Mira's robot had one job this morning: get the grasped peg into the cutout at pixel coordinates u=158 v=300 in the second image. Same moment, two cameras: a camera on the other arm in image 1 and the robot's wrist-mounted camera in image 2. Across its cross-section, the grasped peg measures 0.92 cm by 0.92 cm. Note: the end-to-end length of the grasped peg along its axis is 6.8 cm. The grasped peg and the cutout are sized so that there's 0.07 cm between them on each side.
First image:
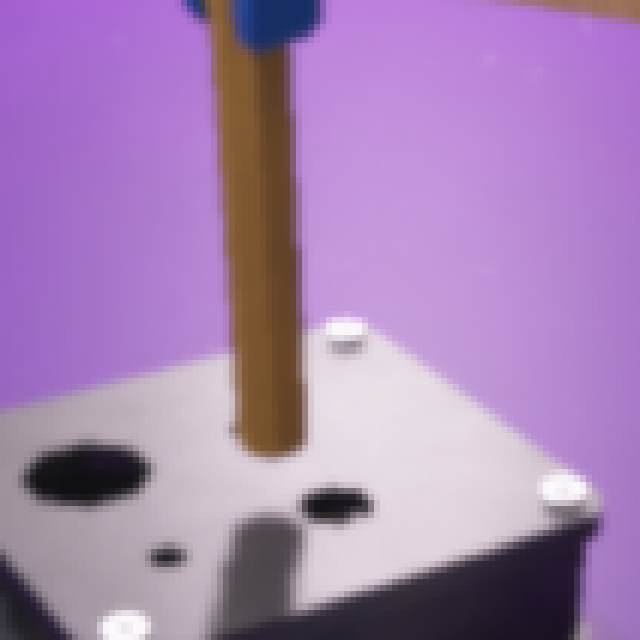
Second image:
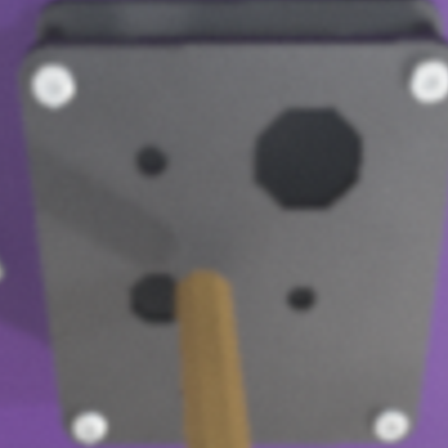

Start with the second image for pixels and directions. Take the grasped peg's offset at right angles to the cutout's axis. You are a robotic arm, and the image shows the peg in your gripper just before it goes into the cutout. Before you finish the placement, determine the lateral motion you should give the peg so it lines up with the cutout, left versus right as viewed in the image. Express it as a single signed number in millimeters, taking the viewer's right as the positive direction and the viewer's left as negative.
-8.0 mm
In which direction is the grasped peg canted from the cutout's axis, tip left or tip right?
left
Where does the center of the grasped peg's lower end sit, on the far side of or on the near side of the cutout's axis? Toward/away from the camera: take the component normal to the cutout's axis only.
near side
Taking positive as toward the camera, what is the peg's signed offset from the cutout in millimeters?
+5.8 mm
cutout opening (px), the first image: (336, 505)
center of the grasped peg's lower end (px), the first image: (273, 446)
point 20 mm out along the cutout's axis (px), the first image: (335, 372)
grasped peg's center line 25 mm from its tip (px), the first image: (263, 269)
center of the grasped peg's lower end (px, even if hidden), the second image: (203, 293)
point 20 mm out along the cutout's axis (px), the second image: (153, 360)
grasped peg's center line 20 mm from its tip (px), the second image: (209, 356)
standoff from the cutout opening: 6.7 mm
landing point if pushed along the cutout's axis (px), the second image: (203, 274)
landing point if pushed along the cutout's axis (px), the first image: (275, 489)
